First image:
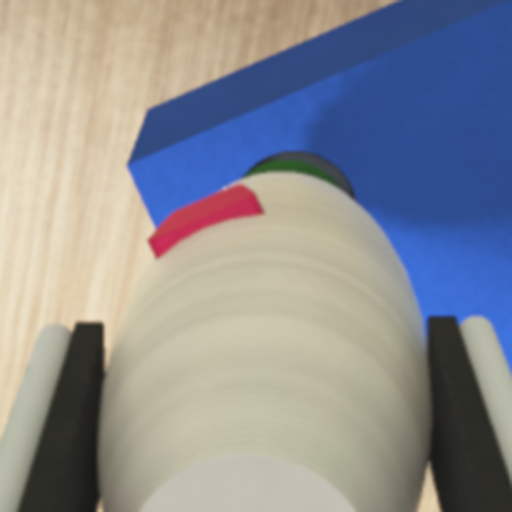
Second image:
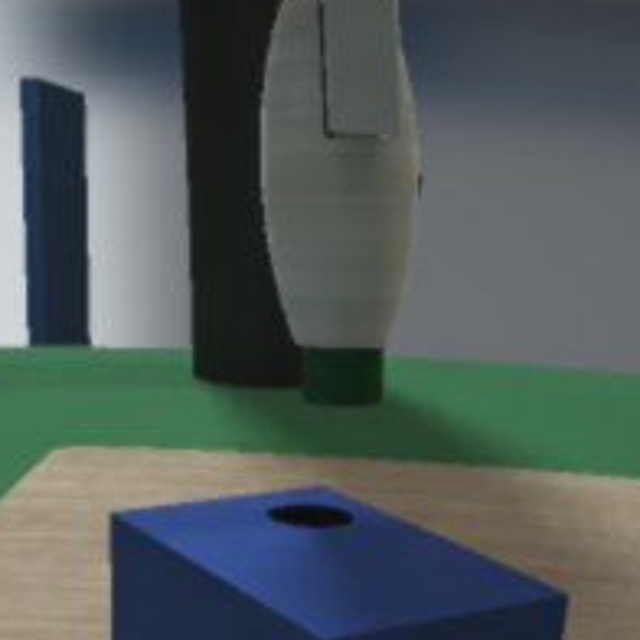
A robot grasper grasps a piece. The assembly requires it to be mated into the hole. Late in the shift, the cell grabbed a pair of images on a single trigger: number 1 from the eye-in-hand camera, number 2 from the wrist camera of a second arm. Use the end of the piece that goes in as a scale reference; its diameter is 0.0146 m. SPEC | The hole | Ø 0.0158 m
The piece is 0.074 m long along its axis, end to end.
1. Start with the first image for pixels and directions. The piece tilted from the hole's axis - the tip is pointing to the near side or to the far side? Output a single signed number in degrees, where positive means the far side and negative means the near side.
-1
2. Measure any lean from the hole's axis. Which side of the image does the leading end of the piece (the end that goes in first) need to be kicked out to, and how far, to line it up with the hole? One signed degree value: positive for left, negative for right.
3°
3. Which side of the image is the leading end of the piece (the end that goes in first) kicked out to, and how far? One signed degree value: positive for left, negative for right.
-3°
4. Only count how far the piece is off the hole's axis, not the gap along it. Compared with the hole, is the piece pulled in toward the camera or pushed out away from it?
Pulled in
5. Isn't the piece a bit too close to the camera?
Yes
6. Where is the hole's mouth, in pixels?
(294, 212)
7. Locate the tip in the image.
(287, 219)
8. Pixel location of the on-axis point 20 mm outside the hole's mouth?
(297, 262)
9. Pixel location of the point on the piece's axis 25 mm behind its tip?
(278, 299)
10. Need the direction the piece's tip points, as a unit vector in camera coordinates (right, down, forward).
[0.04, -0.16, 0.99]
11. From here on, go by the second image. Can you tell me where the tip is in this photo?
(342, 401)
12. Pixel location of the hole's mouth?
(310, 515)
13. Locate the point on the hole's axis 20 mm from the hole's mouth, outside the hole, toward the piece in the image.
(314, 406)
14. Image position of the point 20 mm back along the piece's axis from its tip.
(341, 289)
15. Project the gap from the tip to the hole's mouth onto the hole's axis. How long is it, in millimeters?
20.9 mm
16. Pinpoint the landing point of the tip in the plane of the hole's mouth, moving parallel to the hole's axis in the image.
(337, 513)
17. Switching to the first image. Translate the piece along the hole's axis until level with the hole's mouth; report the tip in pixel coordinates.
(285, 172)
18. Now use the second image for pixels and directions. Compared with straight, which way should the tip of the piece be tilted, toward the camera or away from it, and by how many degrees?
Away from the camera, 2°
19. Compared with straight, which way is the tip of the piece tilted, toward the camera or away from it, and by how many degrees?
Toward the camera, 2°
